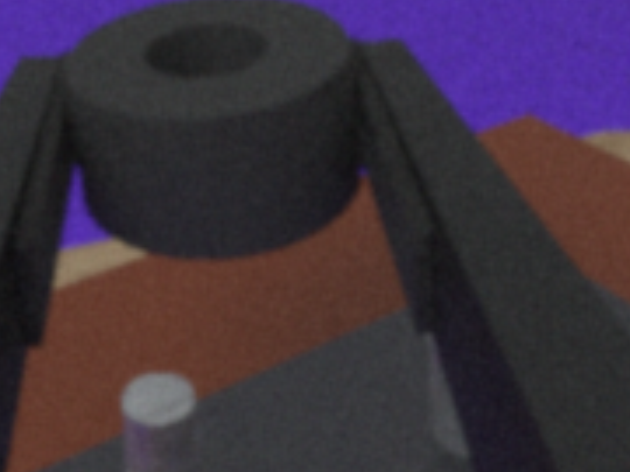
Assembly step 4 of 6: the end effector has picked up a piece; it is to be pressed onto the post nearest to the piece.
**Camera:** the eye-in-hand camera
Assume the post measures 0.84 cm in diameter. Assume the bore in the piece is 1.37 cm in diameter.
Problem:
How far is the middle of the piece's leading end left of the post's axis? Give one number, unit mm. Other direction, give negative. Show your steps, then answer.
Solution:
Lower end at (220, 176), post at (158, 398)
Gap along the axis ≈ 26.4 mm
Pushed straight on, it lands at (234, 390)
Its miss has a component of 76.4 px right
Scale that way ≈ 8.68 px/mm
Offset = 76.4 / 8.68 = 8.8 mm
=> -8.8

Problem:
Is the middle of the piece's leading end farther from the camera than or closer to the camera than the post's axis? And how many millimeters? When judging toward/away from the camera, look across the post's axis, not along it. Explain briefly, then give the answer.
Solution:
Lower end at (220, 176), post at (158, 398)
Gap along the axis ≈ 26.4 mm
Pushed straight on, it lands at (234, 390)
Its miss has a component of 3.6 px farther from the camera
Scale that way ≈ 6.13 px/mm
Offset = 3.6 / 6.13 = 0.6 mm
=> 0.6 mm farther

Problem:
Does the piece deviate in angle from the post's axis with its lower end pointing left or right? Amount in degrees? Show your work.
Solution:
Lower end at (220, 176)
10 mm back along its center line: (210, 93)
If it were straight, that would be at (215, 92)
The difference has a component of 4.8 px left
At about 9.03 px/mm, that's 4.8 / 9.03 = 0.5 mm
Its upper end leans asin(0.5 / 10) = 3° that way, so its lower end points right
=> 3 degrees right

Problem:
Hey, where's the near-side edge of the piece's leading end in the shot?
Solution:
(232, 261)

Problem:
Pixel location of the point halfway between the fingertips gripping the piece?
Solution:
(211, 80)

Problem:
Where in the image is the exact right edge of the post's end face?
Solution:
(194, 396)

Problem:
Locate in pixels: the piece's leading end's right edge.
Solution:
(360, 161)

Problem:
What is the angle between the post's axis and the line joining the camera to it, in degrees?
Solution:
52

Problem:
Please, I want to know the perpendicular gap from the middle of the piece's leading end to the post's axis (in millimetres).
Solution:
8.8
